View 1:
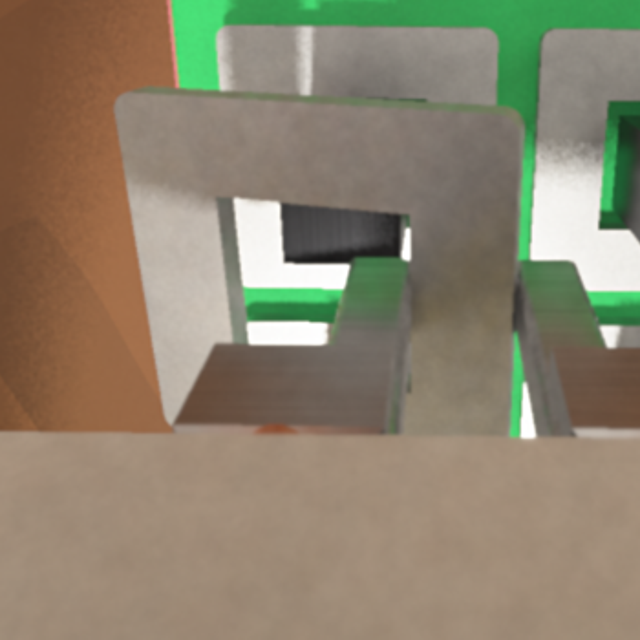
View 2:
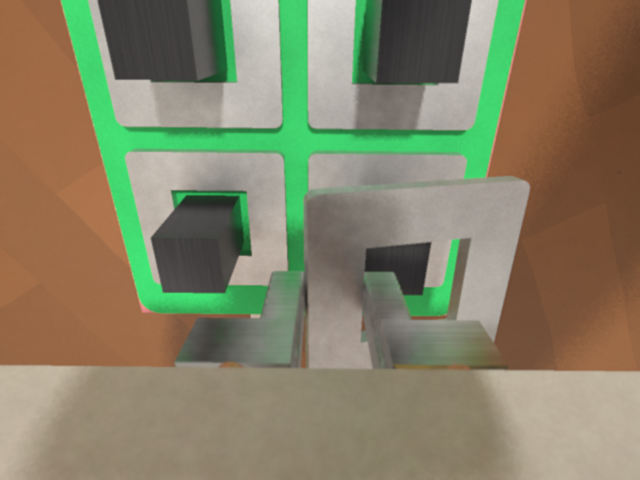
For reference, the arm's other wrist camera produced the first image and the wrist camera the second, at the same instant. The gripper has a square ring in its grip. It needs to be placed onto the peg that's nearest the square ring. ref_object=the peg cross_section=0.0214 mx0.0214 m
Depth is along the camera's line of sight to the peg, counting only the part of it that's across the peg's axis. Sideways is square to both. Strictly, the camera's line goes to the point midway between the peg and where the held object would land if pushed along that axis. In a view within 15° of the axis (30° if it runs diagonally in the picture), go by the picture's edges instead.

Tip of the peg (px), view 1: (340, 208)
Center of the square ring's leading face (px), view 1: (328, 282)
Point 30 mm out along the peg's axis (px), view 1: (310, 275)
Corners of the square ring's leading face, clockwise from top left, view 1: (133, 84), (526, 106), (509, 465), (182, 410)
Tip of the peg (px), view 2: (394, 268)
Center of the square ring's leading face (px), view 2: (406, 282)
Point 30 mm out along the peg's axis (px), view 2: (413, 330)
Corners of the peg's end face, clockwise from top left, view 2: (364, 239), (431, 240), (422, 295), (360, 294)
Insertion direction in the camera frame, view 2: [0.00, -0.47, 0.88]
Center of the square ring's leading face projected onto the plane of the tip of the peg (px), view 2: (396, 251)
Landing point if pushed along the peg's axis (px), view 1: (342, 243)
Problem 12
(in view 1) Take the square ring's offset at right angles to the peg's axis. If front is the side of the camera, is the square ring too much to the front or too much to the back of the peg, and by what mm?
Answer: Too much to the back, 5.9 mm.
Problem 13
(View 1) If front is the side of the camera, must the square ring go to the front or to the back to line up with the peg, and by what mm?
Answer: To the front, 5.9 mm.
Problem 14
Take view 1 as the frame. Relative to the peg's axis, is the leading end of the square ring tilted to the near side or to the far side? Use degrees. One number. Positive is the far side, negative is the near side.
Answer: -9
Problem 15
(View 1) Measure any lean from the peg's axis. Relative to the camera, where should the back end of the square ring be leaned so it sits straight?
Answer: Toward the camera
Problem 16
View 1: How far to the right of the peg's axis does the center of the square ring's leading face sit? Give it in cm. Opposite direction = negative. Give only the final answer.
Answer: 0.27
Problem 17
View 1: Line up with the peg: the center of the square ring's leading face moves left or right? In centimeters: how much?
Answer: Left, 0.27 cm
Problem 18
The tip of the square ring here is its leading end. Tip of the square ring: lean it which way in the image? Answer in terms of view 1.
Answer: Left
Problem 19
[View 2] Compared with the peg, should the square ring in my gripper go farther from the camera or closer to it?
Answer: It should go farther from the camera.
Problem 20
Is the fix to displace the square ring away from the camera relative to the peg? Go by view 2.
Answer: Yes
